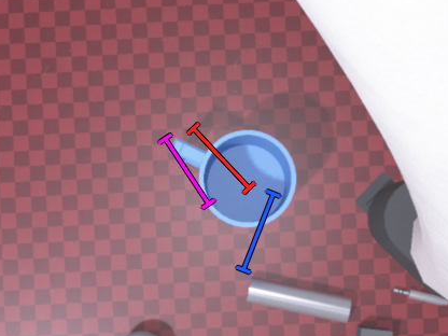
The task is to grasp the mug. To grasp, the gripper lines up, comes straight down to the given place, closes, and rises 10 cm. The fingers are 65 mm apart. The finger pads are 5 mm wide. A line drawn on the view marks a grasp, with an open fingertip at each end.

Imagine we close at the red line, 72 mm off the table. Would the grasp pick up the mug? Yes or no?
Yes
